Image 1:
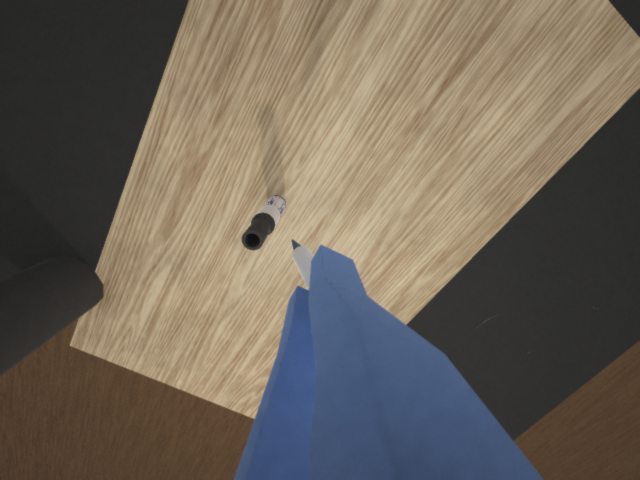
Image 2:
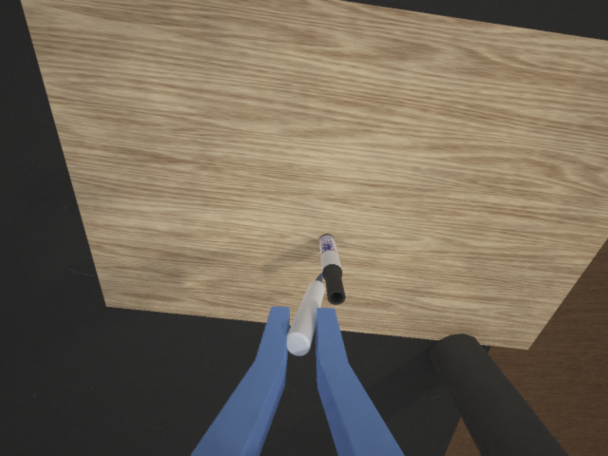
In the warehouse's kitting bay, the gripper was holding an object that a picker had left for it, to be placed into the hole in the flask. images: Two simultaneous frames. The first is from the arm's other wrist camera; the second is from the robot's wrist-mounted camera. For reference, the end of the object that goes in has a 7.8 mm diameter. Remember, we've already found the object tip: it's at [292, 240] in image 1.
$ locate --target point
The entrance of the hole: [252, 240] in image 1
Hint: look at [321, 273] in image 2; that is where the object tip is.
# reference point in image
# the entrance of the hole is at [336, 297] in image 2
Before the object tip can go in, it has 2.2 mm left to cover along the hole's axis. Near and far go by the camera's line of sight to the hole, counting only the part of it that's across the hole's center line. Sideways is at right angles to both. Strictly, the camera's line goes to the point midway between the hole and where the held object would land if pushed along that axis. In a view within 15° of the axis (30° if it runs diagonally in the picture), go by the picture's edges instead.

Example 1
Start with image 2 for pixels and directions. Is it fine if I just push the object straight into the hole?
Not yet. Tilt the object's tail end 8 deg right and 15 deg to the far side, pivoting on its tip. Shift the object 0.0091 m right and 0.0259 m to the far side. Then guide it straight in.
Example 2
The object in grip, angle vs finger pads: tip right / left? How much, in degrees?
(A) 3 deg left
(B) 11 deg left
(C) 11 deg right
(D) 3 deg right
C
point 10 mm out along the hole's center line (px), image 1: [248, 246]
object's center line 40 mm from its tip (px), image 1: [307, 264]
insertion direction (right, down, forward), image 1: [0.00, -0.38, 0.93]
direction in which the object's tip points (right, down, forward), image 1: [-0.29, -0.31, 0.91]
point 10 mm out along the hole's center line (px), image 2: [338, 306]
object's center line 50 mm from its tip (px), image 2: [310, 305]
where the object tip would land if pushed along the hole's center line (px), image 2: [321, 272]
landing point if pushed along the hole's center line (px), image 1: [292, 239]
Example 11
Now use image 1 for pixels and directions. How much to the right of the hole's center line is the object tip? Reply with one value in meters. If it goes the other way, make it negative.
0.0240
